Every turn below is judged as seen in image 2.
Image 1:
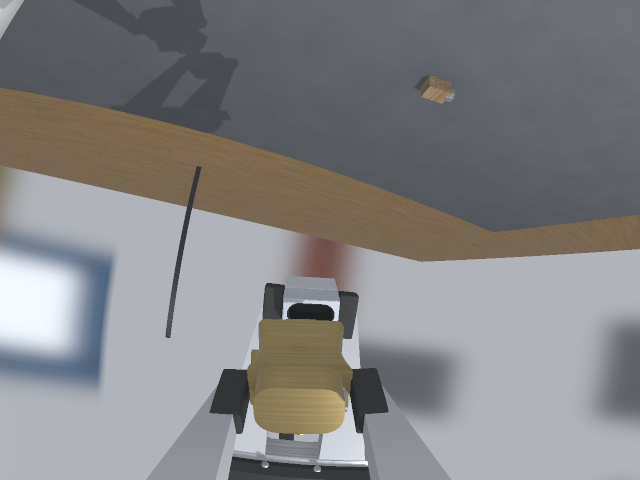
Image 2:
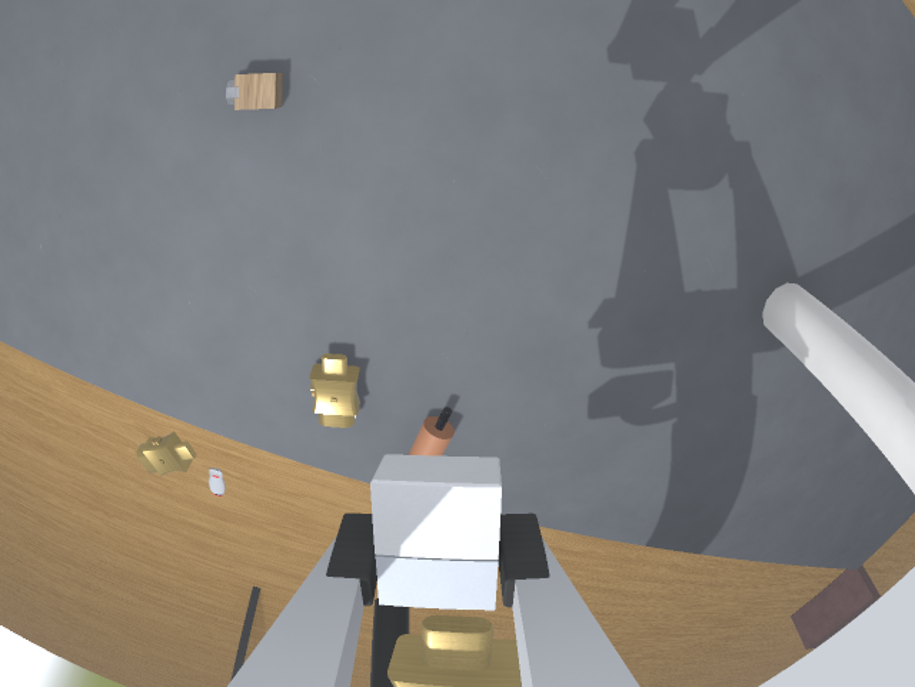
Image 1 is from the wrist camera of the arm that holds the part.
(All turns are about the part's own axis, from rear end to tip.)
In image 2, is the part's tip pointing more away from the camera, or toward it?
Toward
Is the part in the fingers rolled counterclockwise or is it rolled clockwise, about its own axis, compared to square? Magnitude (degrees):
Counterclockwise, 2.2°
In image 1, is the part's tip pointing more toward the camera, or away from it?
Away
